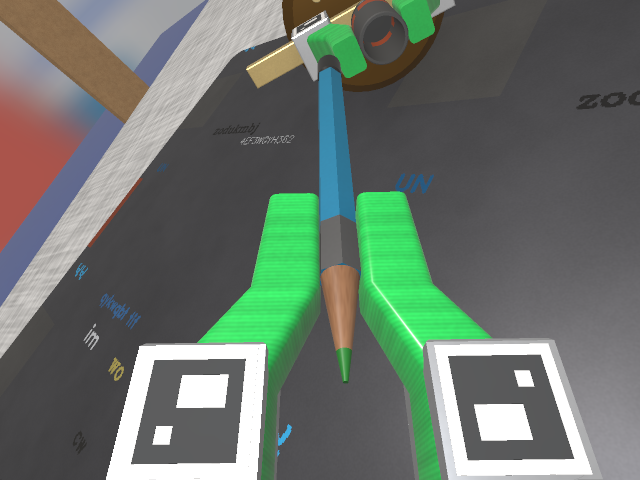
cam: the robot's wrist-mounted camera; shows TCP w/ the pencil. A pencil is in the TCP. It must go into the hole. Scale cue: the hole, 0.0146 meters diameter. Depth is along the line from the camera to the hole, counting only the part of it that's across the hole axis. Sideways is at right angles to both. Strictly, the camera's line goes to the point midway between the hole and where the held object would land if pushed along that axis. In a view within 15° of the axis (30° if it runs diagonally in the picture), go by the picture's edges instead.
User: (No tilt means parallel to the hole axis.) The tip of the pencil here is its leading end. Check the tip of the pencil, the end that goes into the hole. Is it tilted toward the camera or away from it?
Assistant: Toward the camera
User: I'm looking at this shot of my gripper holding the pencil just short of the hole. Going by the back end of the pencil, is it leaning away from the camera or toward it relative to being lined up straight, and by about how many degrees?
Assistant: Away from the camera, 4°
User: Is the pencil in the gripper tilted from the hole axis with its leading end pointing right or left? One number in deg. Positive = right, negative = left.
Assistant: 4
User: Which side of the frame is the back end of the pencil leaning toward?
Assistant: Left
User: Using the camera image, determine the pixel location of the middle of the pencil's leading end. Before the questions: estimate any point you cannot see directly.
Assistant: (328, 65)
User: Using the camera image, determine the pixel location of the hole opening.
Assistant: (384, 39)
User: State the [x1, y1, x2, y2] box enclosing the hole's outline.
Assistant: [363, 15, 405, 61]
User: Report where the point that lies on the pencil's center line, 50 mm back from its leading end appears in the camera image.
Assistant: (332, 141)
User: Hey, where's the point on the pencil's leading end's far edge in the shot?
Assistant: (332, 73)
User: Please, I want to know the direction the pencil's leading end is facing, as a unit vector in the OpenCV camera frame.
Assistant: [0.00, -0.69, 0.72]
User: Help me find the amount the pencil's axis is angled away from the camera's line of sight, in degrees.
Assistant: 21 degrees
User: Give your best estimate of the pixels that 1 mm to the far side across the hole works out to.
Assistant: 3.0
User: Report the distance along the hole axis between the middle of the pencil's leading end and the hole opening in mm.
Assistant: 5.9 mm
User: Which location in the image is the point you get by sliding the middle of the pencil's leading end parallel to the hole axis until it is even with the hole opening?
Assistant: (327, 60)
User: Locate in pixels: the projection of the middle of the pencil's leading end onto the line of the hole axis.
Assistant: (386, 43)
